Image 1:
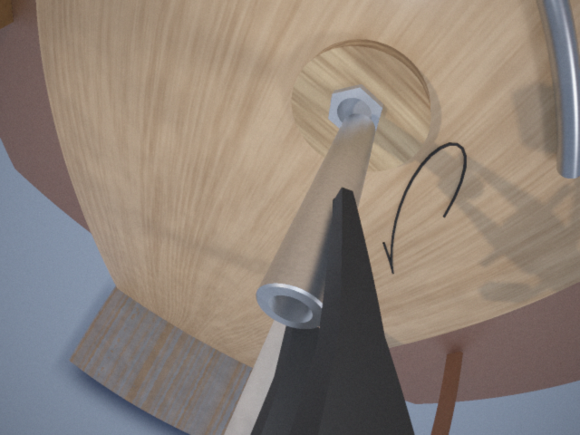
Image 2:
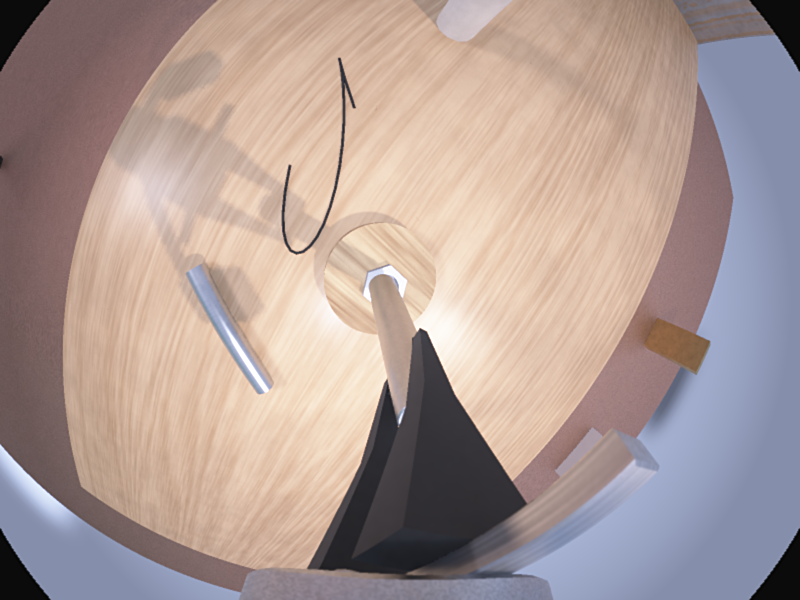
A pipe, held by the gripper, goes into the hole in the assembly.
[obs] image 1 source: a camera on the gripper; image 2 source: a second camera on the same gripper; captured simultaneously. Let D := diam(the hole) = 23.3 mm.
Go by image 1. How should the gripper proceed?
Swing the pipe's tail end 9° farther from the camera, pivoting on its tip. Shift the pipe 6.3 mm left and 2.1 mm closer to the camera. Then guide it straight in.
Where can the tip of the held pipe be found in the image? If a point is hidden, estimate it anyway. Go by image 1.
(358, 129)
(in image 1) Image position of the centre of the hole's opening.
(354, 113)
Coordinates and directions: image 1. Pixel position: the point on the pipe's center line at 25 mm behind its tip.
(352, 146)
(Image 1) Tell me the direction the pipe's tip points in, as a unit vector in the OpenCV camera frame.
[0.32, -0.61, 0.72]
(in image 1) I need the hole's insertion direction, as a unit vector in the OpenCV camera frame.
[0.36, -0.71, 0.60]
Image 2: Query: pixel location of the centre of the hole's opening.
(385, 287)
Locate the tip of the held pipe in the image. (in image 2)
(382, 287)
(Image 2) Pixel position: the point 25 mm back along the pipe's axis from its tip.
(386, 300)
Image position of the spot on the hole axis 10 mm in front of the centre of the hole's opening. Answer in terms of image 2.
(387, 290)
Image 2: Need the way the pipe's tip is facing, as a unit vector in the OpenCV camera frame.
[-0.18, -0.42, 0.89]
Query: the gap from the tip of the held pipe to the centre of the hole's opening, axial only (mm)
13.4
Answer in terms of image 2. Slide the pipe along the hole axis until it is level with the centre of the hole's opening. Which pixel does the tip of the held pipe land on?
(379, 283)
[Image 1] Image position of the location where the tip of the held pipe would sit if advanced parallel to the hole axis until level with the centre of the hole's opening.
(362, 119)
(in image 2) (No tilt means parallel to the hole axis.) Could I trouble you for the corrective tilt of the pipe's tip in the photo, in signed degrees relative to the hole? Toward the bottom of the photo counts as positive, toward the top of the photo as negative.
+8°
